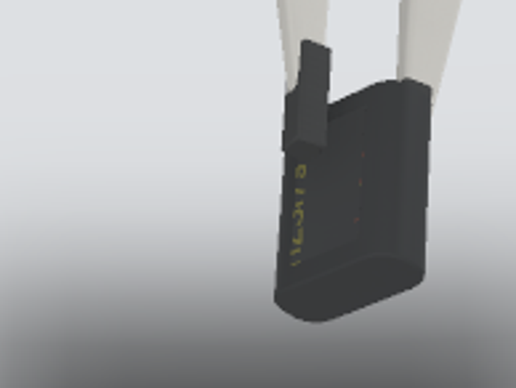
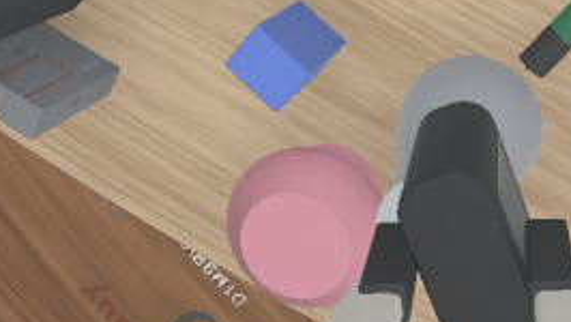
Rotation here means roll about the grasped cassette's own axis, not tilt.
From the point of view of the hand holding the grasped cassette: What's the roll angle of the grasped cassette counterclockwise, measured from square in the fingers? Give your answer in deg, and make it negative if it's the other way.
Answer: 18
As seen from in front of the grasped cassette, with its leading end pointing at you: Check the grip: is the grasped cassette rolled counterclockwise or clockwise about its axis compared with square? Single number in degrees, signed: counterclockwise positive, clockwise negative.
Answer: -18
